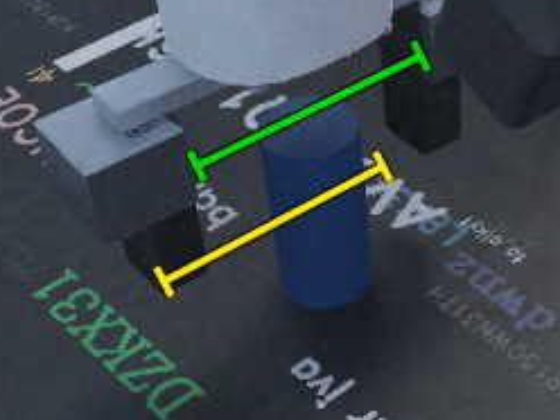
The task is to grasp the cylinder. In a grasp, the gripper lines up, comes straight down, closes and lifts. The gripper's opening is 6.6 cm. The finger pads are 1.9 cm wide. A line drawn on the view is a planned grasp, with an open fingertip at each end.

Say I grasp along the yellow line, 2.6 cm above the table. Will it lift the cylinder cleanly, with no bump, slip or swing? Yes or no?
Yes
